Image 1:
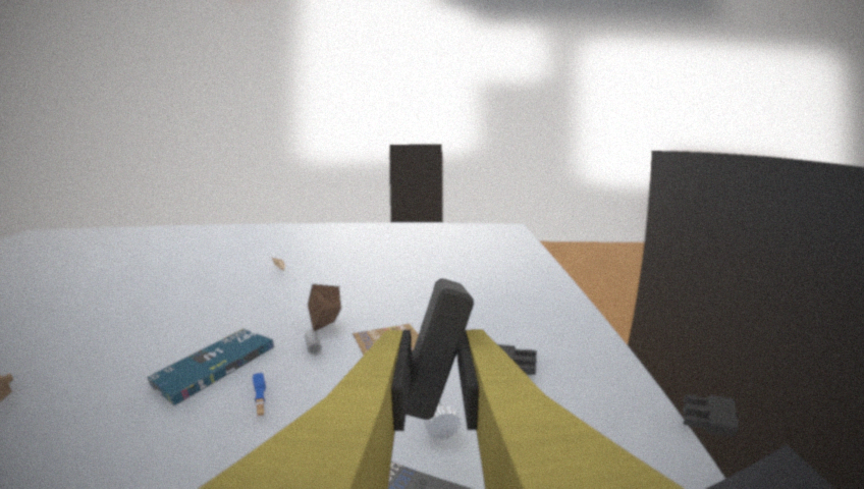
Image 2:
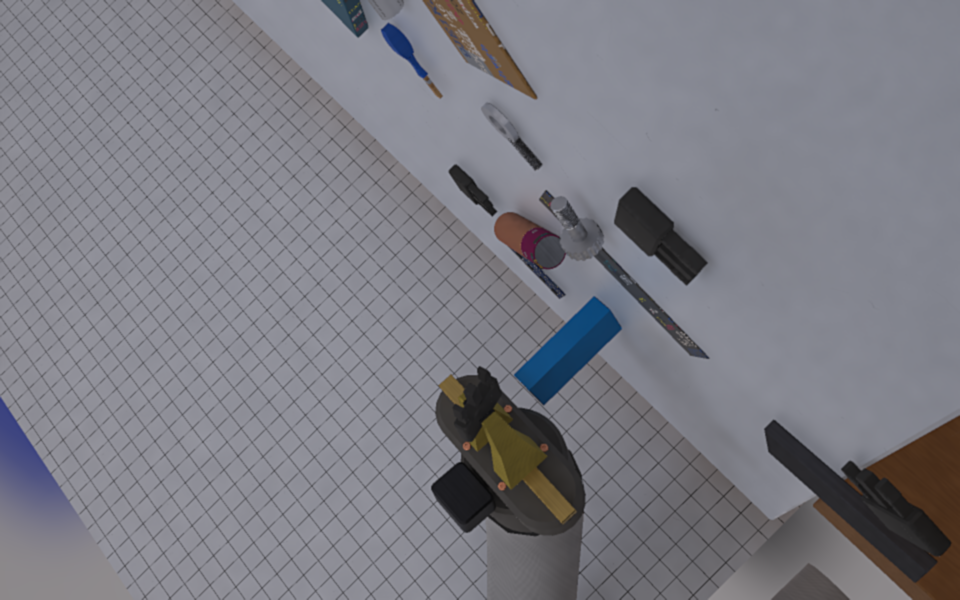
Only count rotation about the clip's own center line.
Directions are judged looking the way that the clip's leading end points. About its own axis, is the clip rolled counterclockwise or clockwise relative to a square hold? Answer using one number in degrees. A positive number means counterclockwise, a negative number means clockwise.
-19

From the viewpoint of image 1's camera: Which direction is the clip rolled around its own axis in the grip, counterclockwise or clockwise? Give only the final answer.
Clockwise
